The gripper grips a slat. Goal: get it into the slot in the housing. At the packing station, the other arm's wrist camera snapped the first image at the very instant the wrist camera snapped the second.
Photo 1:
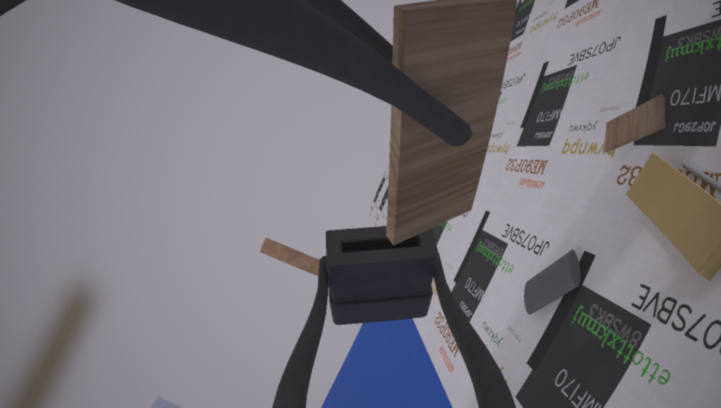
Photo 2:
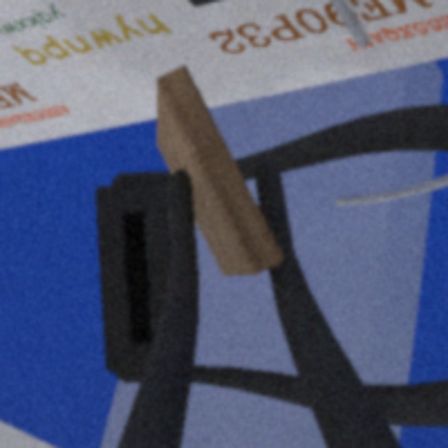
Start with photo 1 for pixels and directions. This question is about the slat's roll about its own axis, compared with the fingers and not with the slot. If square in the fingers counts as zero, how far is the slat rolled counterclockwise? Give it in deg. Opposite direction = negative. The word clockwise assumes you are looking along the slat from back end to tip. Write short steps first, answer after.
Across its tip, its midline runs from (389, 240) to (467, 206)
Square in the fingers, that would run from (383, 226) to (475, 218)
So it's rolled about 23° counterclockwise
Answer: +23
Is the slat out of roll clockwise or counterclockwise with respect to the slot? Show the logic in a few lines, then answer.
Across its tip, its midline runs from (389, 240) to (467, 206)
Matched to the slot, that would run from (383, 226) to (475, 218)
So it's rolled about 23° counterclockwise
Answer: Counterclockwise
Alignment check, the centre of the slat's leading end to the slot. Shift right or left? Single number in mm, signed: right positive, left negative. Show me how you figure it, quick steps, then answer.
Tip at (430, 222), slot at (381, 243)
Gap along the axis ≈ 25.8 mm
Pushed straight in, it lands at (422, 269)
Its miss has a component of 43.5 px right
Scale that way ≈ 2.76 px/mm
Offset = 43.5 / 2.76 = 15.8 mm
Answer: -15.8
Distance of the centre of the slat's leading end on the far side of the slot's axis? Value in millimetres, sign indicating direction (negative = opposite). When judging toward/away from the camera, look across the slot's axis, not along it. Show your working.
Tip at (430, 222), slot at (381, 243)
Gap along the axis ≈ 25.8 mm
Pushed straight in, it lands at (422, 269)
Its miss has a component of 22.1 px closer to the camera
Scale that way ≈ 2.25 px/mm
Offset = 22.1 / 2.25 = 9.8 mm
Answer: -9.8
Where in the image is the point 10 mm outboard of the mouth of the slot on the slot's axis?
(381, 226)
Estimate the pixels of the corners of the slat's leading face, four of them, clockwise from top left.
(386, 235), (463, 201), (471, 210), (393, 245)
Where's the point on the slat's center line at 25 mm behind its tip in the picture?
(441, 159)
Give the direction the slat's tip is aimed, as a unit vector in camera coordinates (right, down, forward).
[0.02, 0.68, 0.73]
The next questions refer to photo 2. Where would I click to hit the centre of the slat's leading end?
(199, 205)
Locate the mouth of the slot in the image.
(138, 277)
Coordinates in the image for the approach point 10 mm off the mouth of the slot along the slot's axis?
(137, 277)
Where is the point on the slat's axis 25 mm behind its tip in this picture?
(205, 194)
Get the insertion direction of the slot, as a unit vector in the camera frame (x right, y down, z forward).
[-0.01, 0.25, 0.97]
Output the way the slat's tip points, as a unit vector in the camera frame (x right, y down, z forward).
[-0.01, 0.25, 0.97]
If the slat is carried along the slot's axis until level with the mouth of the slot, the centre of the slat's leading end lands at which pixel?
(194, 214)
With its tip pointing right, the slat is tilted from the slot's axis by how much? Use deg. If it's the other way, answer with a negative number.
0
